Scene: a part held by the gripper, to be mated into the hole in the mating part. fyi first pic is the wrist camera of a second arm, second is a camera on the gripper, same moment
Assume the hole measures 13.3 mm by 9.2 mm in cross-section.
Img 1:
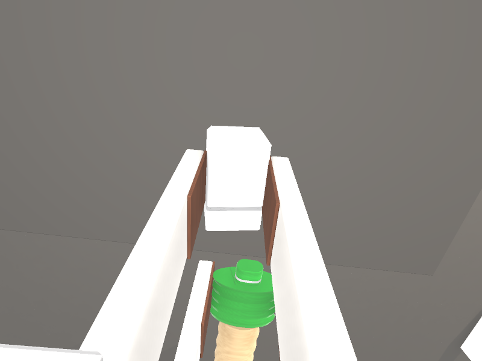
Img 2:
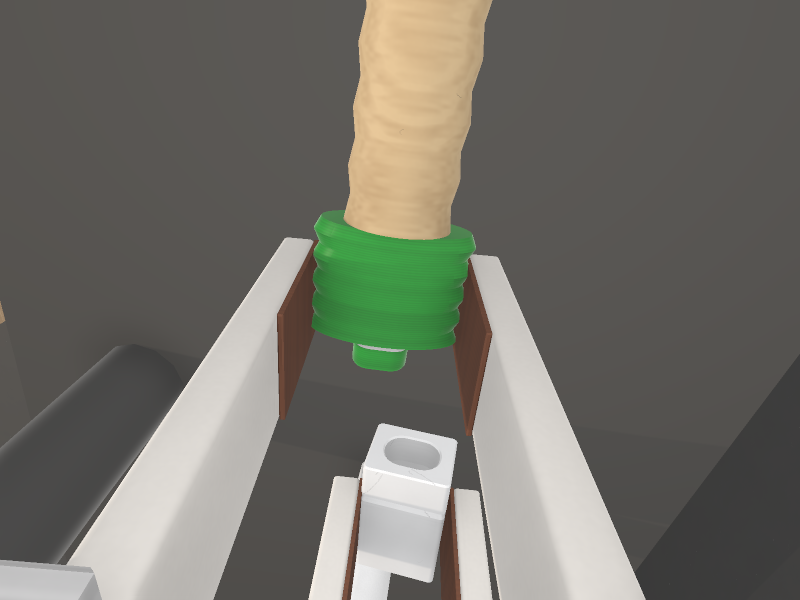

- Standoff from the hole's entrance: 24.0 mm
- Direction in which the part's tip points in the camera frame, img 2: [-0.13, 0.88, 0.45]
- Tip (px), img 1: (250, 265)
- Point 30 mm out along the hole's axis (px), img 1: (226, 276)
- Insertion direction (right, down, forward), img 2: [-0.09, 0.89, 0.44]
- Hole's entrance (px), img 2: (412, 452)
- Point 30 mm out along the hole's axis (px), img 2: (427, 345)

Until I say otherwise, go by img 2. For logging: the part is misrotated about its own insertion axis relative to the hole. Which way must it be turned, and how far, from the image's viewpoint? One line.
clockwise 11 degrees

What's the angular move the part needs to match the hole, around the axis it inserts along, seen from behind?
11 degrees clockwise
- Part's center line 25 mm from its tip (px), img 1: (242, 306)

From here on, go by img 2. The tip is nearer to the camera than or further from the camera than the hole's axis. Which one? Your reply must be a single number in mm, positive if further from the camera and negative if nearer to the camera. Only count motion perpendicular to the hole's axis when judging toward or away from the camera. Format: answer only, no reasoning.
1.1

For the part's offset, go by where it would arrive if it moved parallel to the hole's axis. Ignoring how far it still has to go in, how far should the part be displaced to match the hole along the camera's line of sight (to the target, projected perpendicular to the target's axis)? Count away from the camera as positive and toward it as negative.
-1.1 mm

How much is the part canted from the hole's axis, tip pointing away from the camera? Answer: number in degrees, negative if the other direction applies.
0
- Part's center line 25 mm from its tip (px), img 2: (393, 254)
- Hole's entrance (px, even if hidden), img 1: (230, 218)

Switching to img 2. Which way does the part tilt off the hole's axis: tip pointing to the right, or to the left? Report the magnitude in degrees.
2° left

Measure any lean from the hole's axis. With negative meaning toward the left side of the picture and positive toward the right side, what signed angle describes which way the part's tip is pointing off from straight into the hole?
-2°
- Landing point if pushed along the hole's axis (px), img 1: (256, 218)
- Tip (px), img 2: (378, 360)
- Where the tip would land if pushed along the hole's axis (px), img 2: (371, 443)

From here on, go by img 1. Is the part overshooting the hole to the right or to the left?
right
